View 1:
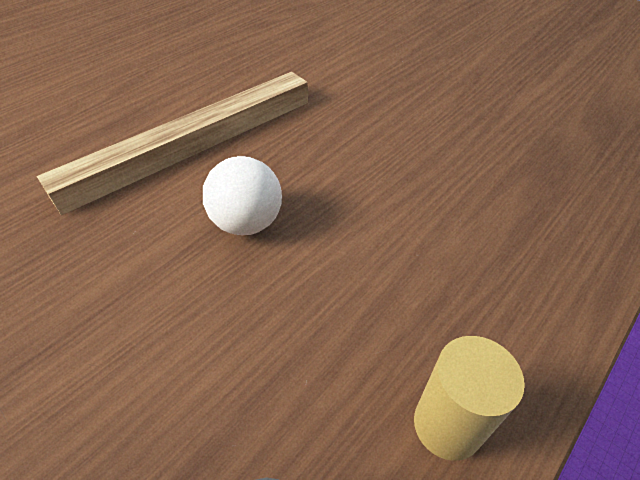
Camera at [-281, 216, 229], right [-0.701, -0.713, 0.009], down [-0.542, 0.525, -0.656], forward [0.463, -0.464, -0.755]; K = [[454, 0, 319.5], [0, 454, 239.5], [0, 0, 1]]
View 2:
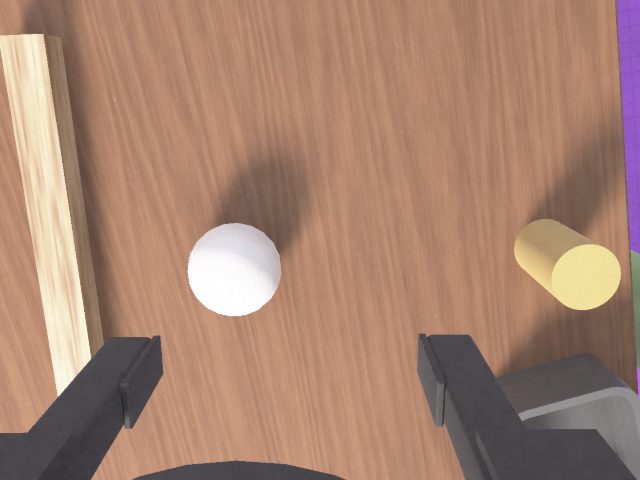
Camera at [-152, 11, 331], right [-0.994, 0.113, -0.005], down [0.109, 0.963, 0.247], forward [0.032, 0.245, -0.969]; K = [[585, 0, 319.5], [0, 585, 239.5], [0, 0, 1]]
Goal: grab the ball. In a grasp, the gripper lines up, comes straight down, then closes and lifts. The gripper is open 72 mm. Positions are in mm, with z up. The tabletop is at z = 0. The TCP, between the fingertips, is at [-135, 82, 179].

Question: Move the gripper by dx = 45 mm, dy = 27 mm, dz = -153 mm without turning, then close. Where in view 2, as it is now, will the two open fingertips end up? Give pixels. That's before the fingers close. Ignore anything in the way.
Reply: [164, 286] and [295, 285]

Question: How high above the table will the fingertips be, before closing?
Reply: 26 mm

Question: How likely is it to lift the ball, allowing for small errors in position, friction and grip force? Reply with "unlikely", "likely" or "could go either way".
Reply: likely
